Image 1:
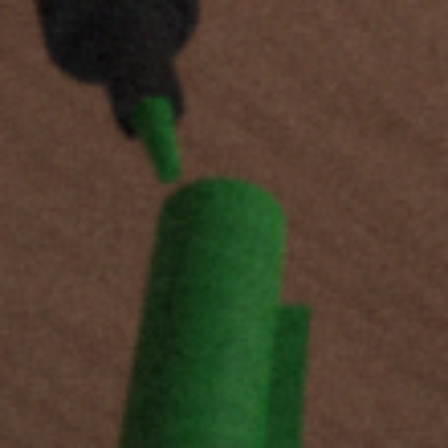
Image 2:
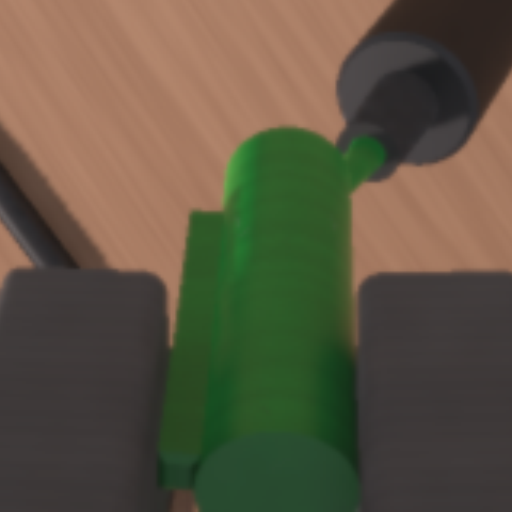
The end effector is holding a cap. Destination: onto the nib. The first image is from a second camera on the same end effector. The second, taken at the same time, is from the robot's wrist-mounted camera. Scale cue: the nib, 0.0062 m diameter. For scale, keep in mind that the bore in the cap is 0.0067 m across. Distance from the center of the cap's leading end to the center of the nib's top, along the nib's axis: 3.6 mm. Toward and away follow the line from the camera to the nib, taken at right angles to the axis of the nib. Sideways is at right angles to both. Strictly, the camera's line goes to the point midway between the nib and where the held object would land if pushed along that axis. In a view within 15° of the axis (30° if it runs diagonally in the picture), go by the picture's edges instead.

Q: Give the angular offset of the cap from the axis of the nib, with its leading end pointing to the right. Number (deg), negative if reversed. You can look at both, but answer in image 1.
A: +20.0
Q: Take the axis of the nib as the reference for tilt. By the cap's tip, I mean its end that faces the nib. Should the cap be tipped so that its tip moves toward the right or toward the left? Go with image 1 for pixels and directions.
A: Its tip should move toward the left.
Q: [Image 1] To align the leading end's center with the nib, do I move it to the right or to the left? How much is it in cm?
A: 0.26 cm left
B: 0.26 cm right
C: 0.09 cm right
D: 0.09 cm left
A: A
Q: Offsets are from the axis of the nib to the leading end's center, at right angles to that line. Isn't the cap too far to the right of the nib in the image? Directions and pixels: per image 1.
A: Yes
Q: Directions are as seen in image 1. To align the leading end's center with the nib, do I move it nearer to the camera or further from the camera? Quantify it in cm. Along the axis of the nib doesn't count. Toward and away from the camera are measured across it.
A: Nearer, 0.28 cm
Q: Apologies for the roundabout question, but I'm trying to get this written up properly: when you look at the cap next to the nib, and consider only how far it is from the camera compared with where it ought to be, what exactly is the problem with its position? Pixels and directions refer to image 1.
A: It's too far from the camera
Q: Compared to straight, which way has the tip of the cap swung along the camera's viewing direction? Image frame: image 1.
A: Away from the camera
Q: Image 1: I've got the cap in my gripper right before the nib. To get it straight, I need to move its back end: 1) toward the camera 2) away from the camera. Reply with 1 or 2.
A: 2
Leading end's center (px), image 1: [221, 221]
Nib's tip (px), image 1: [170, 175]
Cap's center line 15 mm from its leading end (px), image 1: [198, 402]
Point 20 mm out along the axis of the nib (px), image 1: [238, 399]
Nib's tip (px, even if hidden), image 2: [340, 189]
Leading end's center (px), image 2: [287, 179]
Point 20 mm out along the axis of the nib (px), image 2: [242, 319]
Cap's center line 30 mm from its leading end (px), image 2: [280, 411]
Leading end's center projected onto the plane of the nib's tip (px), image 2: [304, 158]
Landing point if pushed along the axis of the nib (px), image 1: [210, 186]
